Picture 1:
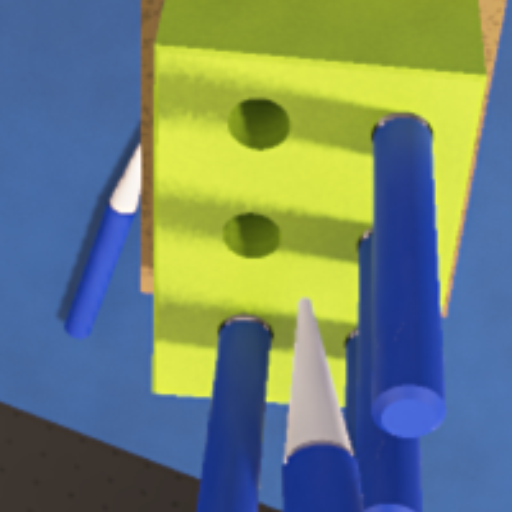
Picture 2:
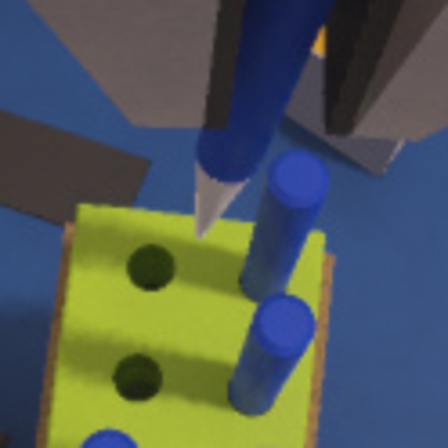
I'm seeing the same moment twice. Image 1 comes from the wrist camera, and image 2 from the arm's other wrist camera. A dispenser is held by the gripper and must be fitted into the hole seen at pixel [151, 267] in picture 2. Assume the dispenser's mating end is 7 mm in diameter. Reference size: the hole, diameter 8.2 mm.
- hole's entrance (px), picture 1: (259, 124)
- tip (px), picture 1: (304, 302)
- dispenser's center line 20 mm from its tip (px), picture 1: (315, 422)
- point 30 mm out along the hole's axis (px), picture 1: (242, 276)
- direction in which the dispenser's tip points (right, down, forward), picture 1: [-0.09, -0.62, 0.78]
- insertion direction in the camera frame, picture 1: [0.00, -0.66, 0.75]
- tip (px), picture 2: (199, 233)
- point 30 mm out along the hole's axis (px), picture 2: (148, 209)
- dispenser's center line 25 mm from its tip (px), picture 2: (226, 160)
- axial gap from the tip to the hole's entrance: 30.4 mm
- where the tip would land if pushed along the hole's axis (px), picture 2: (193, 289)
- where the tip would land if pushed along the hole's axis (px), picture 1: (314, 147)
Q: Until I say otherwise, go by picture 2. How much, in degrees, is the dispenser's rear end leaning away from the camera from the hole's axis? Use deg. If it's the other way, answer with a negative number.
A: 3
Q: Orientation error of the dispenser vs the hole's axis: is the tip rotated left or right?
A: left
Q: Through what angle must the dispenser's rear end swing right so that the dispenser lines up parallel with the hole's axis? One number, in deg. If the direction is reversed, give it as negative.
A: -5
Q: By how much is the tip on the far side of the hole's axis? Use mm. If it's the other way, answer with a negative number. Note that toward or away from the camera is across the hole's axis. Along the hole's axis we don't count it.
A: -3.5
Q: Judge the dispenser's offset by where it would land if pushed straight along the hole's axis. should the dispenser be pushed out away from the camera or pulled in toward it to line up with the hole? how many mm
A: pushed out away from the camera, 3.5 mm
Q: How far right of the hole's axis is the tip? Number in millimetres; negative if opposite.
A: 7.1
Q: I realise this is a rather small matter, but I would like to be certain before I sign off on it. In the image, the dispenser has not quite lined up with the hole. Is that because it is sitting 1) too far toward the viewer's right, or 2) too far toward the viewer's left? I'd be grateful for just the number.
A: 1
